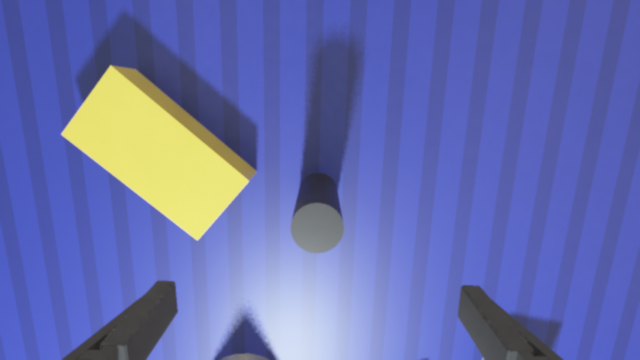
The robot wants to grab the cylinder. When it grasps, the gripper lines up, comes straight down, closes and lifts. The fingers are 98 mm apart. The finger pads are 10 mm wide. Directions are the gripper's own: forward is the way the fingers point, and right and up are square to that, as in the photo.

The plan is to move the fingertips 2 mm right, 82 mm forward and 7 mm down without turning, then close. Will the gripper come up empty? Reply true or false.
true

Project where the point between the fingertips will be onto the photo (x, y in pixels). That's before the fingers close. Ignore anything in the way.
(322, 231)

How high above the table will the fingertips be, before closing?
25 mm

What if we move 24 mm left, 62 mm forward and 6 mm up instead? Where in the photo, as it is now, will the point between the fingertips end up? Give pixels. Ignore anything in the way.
(272, 220)

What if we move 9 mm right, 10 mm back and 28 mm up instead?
(348, 233)

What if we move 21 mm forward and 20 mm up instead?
(319, 224)

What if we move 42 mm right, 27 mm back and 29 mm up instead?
(482, 260)

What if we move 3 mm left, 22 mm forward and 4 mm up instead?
(311, 260)

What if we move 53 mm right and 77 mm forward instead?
(414, 223)

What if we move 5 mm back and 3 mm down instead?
(317, 314)

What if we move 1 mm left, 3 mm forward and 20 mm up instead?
(315, 241)
